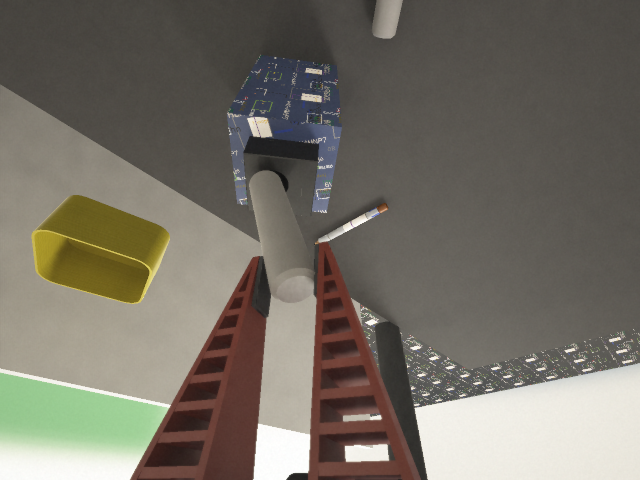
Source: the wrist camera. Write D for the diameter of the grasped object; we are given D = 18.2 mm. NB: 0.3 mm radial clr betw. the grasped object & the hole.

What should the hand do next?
Tilt the grasped object's back end 14° left and 11° away from the camera, pivoting on its leading end. Shift the grasped object 4.1 mm right and 1.4 mm away from the camera. Then slide it straight in.
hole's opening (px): (272, 184)
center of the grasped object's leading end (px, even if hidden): (265, 183)
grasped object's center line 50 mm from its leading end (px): (280, 237)
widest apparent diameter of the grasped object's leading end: 25 px
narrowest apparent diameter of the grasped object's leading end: 22 px
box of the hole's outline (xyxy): [256, 170, 288, 196]
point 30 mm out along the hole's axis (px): (264, 218)
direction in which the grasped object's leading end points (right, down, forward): [-0.28, -0.62, 0.73]
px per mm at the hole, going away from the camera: 1.4
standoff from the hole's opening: 3.3 mm
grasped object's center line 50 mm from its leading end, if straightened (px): (248, 249)
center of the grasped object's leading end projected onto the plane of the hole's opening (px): (266, 180)
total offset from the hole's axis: 4.3 mm
